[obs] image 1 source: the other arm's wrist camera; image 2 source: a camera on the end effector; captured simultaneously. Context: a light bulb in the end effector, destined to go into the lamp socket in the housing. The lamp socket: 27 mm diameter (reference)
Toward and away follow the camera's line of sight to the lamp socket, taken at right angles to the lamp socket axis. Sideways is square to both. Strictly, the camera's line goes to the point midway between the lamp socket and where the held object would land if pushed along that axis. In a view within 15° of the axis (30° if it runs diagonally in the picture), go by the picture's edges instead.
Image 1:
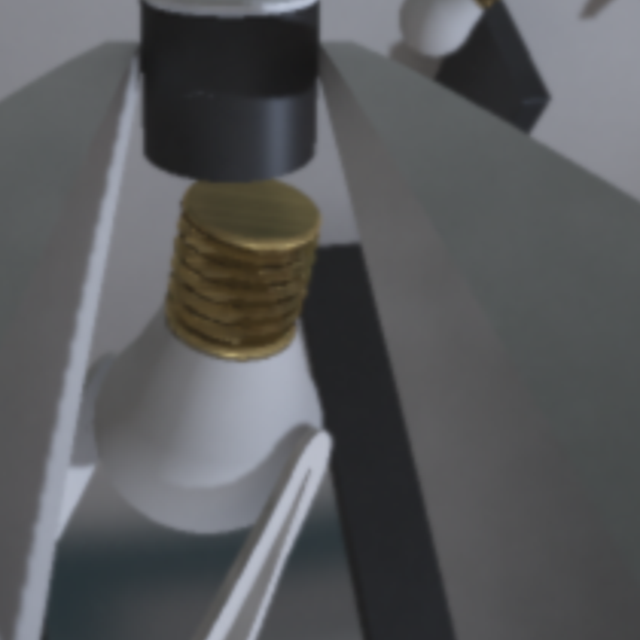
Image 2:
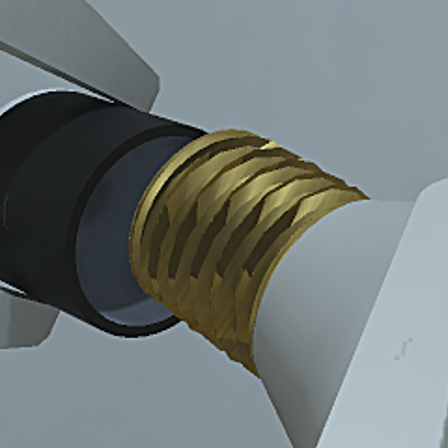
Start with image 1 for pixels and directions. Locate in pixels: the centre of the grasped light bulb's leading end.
[253, 204]
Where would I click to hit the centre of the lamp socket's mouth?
[229, 147]
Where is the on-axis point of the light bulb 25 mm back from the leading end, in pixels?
[230, 314]
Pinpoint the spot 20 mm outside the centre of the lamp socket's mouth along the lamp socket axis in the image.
[229, 247]
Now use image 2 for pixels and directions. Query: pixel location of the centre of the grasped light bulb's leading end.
[205, 213]
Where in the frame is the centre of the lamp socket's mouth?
[159, 230]
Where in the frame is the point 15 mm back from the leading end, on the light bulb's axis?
[277, 260]
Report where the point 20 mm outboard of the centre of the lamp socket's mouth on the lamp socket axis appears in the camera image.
[255, 268]
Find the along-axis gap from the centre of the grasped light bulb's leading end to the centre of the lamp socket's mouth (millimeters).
9.9
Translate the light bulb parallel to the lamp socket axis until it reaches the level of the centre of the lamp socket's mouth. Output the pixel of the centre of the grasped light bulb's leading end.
[159, 197]
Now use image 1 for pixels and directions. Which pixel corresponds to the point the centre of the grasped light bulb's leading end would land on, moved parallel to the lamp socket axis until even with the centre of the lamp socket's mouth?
[254, 153]
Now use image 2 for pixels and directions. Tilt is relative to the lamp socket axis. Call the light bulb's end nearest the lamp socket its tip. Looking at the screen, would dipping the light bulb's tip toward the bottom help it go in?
Yes
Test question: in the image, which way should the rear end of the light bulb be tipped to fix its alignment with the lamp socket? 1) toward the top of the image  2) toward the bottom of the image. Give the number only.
1
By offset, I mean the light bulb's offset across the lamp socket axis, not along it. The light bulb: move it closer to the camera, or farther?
Farther
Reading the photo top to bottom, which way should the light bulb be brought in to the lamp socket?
Toward the bottom
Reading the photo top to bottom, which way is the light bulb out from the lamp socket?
Toward the top
